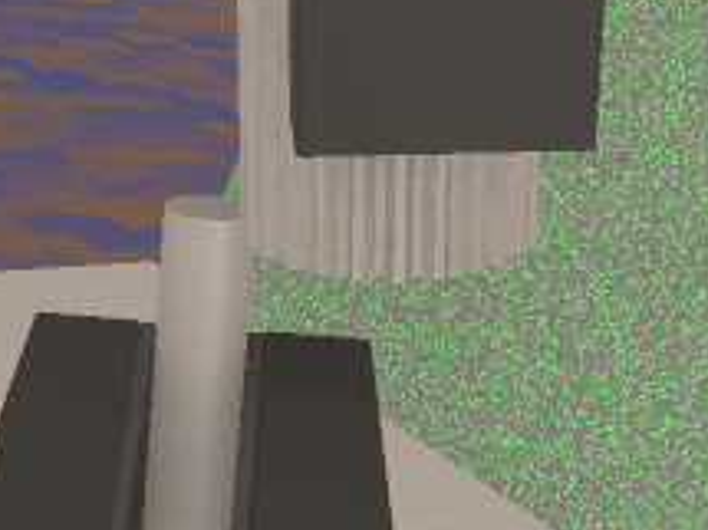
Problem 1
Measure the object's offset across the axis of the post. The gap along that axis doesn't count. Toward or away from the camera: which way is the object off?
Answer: Toward the camera

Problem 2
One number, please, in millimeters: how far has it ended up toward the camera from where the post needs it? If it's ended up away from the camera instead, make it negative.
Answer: +6.0 mm

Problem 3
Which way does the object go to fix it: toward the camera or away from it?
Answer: Away from the camera, 6.0 mm.

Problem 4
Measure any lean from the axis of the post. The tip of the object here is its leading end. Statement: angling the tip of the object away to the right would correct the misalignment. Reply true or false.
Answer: false

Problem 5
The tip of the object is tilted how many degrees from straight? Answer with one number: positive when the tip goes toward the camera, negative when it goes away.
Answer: -3°

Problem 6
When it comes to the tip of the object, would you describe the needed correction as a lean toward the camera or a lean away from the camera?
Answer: Toward

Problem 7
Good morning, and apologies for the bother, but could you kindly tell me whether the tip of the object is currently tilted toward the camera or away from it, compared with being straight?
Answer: Away

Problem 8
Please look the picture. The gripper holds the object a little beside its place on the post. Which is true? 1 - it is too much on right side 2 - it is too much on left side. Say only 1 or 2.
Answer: 1

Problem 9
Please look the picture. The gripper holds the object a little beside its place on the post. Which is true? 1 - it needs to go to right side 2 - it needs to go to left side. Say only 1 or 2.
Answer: 2
